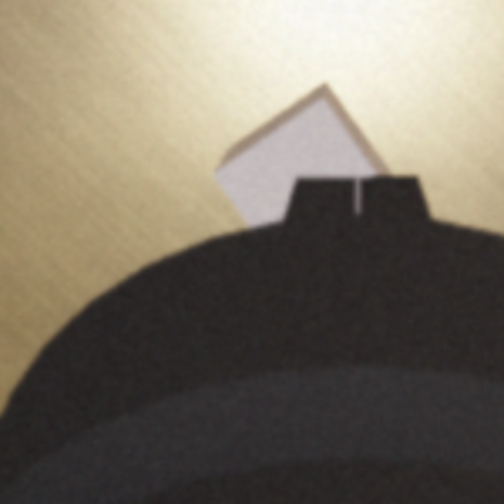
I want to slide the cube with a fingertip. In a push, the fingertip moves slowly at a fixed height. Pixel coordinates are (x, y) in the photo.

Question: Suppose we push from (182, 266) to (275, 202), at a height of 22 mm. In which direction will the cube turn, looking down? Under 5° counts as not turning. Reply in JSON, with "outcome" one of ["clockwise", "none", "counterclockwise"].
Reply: {"outcome": "none"}
